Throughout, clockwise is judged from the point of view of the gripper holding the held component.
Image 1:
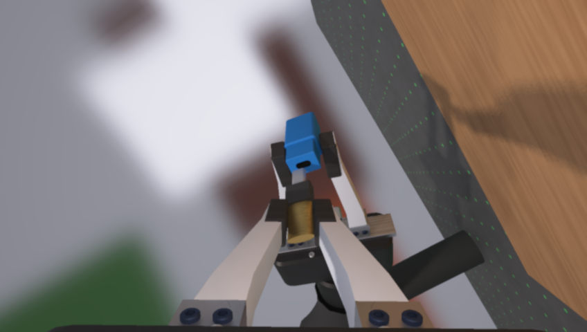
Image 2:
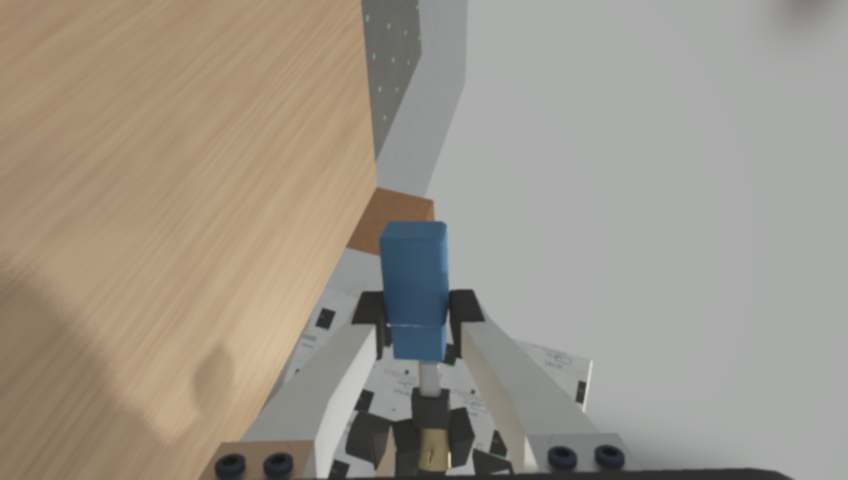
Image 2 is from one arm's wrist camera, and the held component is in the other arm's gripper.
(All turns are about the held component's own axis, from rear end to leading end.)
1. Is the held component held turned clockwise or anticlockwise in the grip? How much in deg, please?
Anticlockwise, 21 degrees
